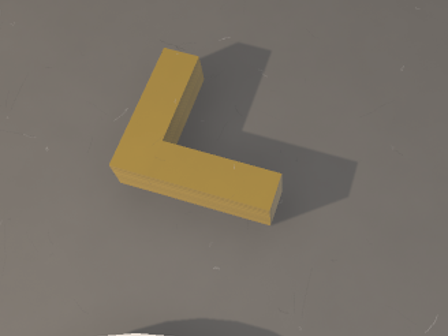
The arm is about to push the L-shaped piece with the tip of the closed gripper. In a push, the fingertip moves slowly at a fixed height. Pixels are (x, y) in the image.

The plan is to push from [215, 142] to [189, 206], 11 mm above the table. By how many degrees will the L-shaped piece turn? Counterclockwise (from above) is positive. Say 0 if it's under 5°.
-22
